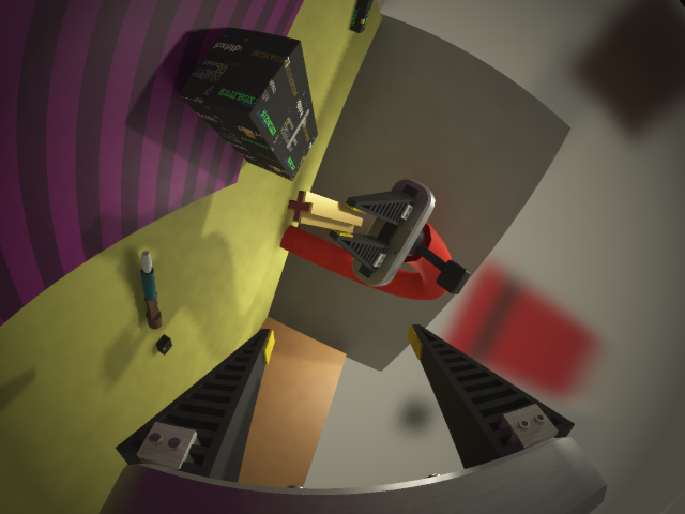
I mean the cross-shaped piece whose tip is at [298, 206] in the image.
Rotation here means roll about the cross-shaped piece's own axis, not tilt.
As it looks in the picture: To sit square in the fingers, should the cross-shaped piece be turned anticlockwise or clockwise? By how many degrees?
Clockwise, 19.0°
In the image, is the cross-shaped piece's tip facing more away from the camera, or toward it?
Toward
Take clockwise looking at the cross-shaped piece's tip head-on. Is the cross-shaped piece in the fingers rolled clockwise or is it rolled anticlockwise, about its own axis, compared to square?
Anticlockwise
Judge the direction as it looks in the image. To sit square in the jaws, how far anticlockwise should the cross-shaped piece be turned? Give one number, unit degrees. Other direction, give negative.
-19.0
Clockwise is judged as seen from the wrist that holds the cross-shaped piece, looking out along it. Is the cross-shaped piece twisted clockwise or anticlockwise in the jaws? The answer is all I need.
Clockwise
